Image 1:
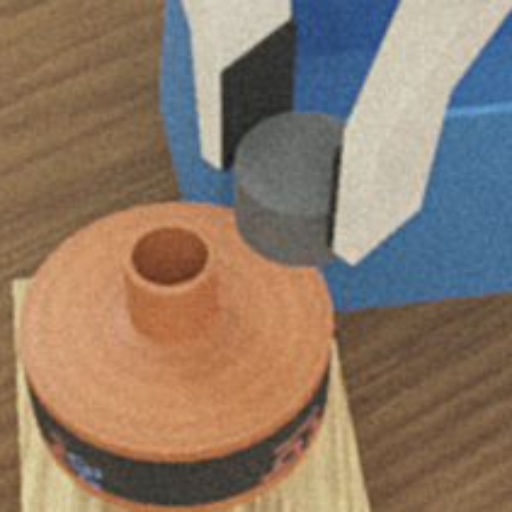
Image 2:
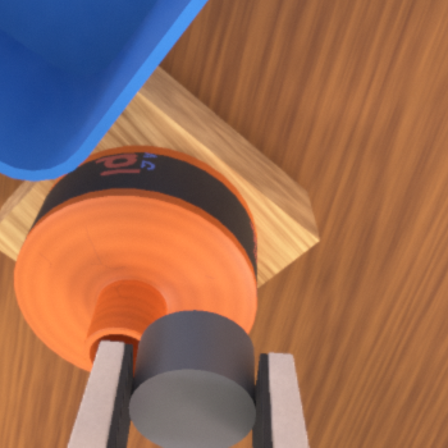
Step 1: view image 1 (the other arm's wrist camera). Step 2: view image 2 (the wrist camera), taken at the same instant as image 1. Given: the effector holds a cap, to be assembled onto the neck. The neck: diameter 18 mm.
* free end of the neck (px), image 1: [169, 255]
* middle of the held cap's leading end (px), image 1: [300, 216]
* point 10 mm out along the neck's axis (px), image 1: [167, 221]
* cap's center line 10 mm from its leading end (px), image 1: [302, 180]
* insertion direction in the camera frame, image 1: [0.10, 0.58, 0.81]
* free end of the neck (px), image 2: [120, 357]
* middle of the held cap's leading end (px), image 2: [196, 351]
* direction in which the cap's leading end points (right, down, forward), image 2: [0.05, -0.51, 0.86]
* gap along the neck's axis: 11.5 mm
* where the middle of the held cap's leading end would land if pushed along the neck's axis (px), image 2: [200, 311]
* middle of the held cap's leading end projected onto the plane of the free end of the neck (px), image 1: [298, 257]
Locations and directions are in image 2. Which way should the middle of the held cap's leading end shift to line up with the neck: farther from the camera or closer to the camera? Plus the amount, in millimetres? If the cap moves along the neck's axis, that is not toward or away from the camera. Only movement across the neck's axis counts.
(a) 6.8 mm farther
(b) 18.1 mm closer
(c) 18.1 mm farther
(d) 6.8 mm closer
c
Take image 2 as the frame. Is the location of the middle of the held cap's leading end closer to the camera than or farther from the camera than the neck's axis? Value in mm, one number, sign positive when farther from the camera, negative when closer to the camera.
-18.1
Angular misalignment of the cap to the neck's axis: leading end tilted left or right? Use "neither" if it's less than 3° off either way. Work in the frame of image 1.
neither
